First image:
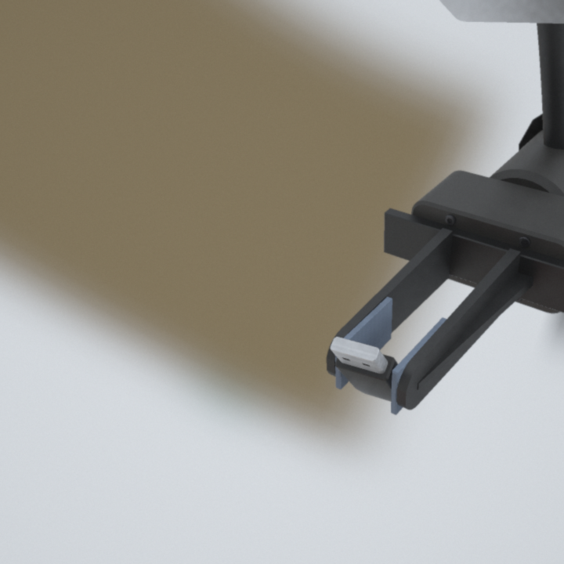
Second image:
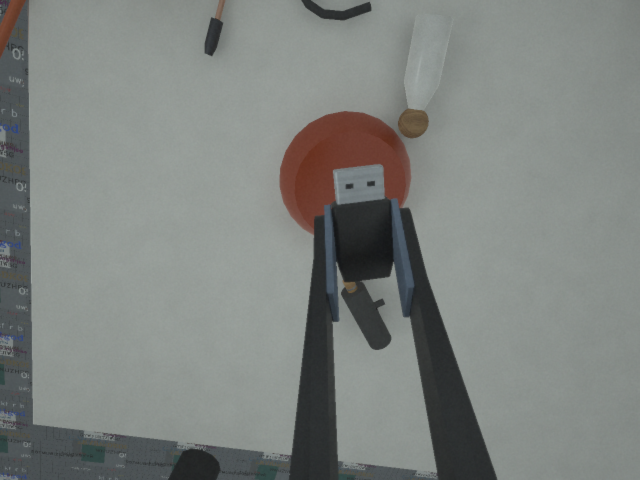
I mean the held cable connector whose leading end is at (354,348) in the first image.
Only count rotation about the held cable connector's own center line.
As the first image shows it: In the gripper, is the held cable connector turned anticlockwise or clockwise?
anticlockwise

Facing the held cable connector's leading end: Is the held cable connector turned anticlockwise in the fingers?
yes
